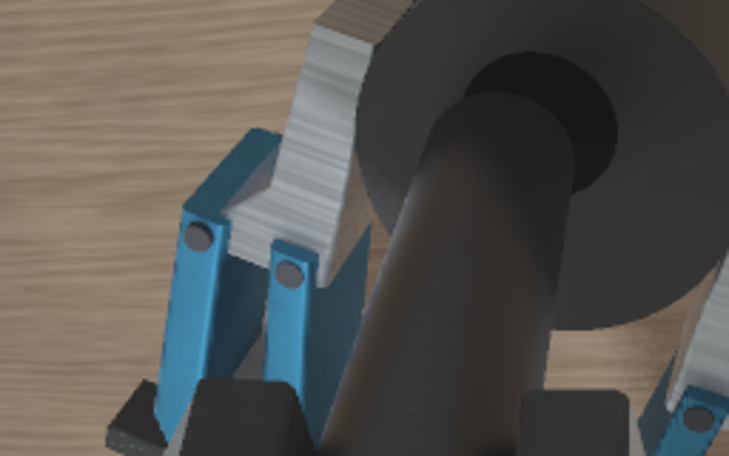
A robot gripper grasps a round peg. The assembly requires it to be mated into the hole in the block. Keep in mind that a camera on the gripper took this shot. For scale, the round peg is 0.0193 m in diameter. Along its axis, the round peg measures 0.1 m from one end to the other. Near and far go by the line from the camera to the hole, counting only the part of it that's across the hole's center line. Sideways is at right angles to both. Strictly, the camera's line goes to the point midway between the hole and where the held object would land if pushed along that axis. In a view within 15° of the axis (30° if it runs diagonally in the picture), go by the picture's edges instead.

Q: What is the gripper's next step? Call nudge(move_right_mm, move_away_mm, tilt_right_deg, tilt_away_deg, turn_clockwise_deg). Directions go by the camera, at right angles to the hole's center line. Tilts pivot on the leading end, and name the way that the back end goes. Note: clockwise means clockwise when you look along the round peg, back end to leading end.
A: nudge(2.3, -4.7, -7, 4, 0)
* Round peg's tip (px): (499, 160)
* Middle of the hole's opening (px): (538, 126)
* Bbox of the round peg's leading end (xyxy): [425, 92, 574, 225]
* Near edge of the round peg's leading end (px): (531, 100)
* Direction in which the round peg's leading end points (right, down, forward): [0.02, -0.35, 0.94]
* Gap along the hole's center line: 4.2 mm
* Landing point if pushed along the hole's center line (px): (507, 146)
